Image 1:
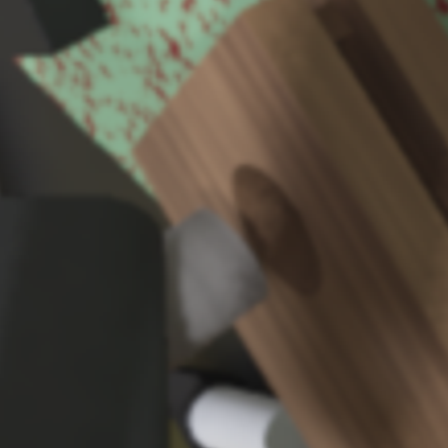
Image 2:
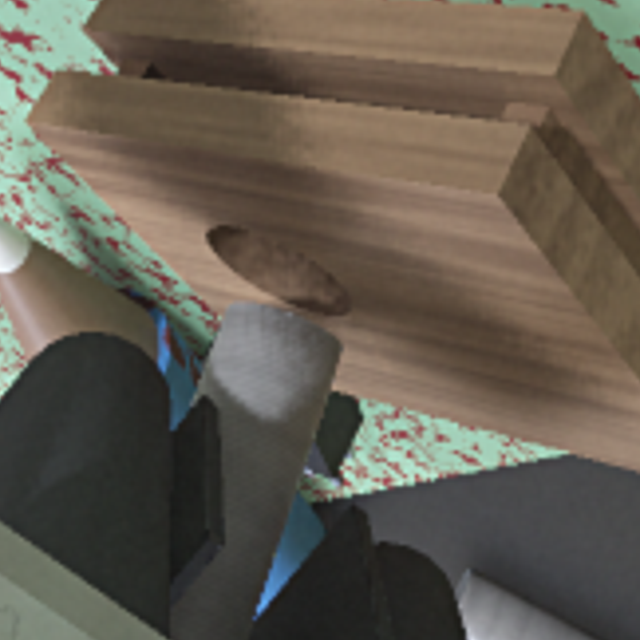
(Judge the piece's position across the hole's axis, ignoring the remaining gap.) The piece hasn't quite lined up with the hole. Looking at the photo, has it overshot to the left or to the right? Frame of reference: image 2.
It has overshot to the right.

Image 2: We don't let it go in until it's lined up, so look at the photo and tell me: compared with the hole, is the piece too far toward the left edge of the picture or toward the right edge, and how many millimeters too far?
Toward the right edge, 2.4 mm

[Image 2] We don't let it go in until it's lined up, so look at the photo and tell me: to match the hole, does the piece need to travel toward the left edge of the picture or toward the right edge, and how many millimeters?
Toward the left edge, 2.4 mm

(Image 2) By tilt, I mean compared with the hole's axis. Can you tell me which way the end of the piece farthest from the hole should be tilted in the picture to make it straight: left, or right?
Left

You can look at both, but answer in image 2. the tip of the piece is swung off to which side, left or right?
left

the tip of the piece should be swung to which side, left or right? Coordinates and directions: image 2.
right

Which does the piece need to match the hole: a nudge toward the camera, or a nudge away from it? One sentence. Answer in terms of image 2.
It needs a nudge toward the camera.
